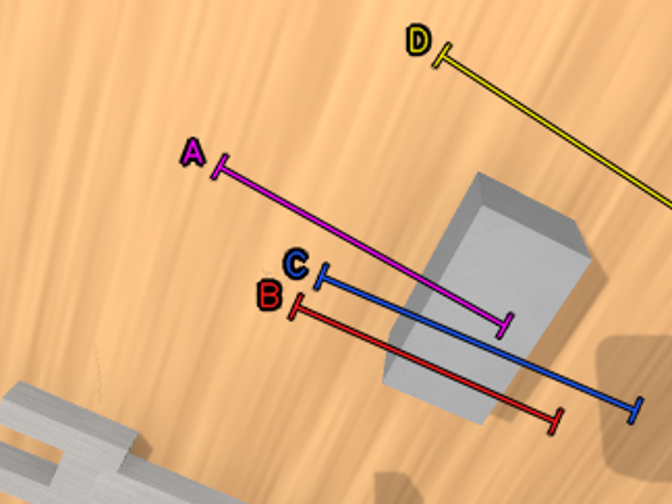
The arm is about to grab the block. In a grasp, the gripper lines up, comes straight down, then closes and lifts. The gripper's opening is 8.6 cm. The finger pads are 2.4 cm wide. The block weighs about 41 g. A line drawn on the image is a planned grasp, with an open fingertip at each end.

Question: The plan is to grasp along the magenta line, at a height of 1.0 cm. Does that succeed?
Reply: No
